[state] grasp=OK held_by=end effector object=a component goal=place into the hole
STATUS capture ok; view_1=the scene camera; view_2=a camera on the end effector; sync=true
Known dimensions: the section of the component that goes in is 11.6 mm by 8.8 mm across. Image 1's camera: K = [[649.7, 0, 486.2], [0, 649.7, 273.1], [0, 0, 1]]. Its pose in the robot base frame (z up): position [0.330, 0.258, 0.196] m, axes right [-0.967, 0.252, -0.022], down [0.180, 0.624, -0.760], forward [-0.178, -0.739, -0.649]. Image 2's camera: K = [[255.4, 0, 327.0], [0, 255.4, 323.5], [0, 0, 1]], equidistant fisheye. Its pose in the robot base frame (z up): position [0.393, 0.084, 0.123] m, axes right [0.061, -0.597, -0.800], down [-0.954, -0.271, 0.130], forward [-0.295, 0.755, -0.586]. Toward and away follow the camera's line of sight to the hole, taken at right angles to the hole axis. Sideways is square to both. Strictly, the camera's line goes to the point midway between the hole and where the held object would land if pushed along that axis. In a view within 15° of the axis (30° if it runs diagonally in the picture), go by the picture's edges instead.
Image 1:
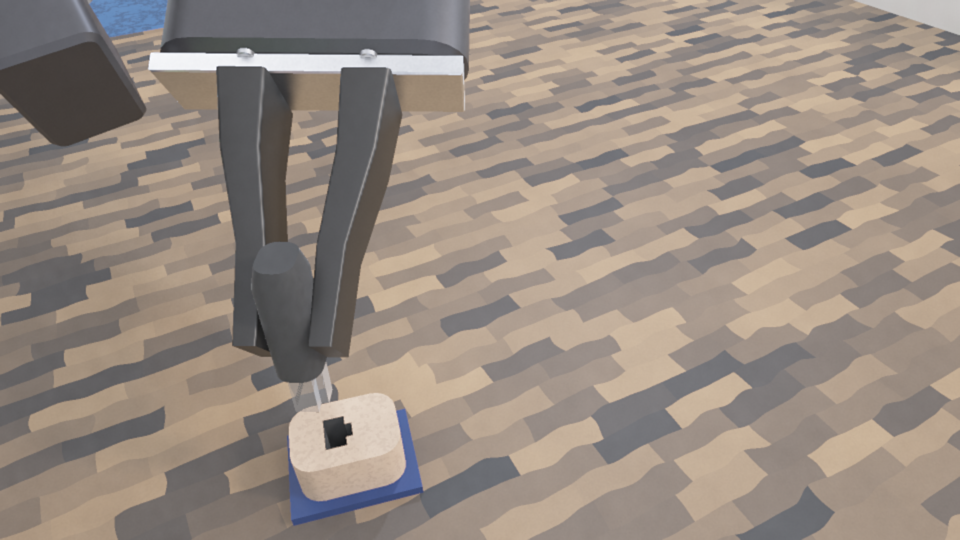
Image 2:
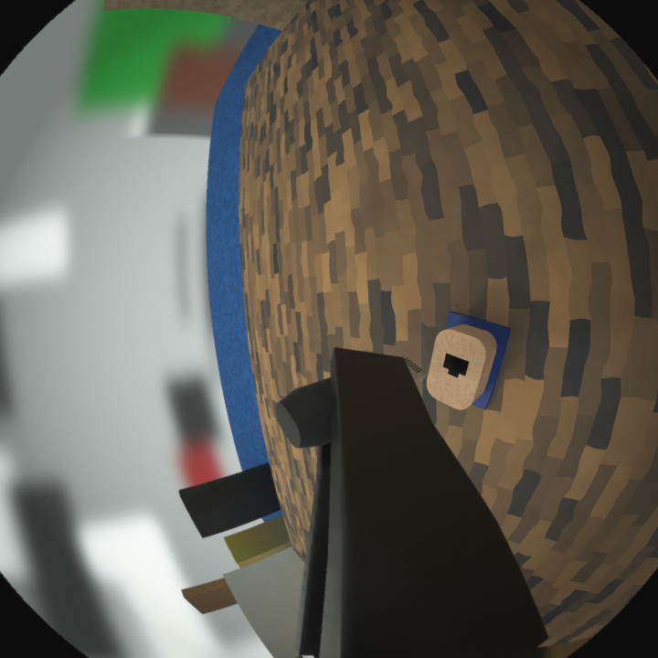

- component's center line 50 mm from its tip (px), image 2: (293, 423)
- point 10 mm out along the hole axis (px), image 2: (445, 370)
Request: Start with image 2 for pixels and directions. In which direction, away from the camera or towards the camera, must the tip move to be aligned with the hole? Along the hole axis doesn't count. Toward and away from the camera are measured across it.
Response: towards
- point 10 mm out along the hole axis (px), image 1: (329, 413)
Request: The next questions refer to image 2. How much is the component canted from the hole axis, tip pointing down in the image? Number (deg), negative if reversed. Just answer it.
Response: -1
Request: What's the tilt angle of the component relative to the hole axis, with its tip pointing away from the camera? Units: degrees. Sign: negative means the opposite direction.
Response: -1
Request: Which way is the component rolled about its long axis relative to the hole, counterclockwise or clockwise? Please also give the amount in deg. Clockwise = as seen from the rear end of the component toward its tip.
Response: clockwise, 16°
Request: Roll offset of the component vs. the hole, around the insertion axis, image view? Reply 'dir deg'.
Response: cw 16
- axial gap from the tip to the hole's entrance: 27 mm
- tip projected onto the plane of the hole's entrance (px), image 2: (445, 354)
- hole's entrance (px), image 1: (334, 432)
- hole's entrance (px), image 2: (455, 364)
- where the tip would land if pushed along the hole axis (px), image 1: (328, 450)
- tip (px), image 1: (311, 396)
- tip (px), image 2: (412, 370)
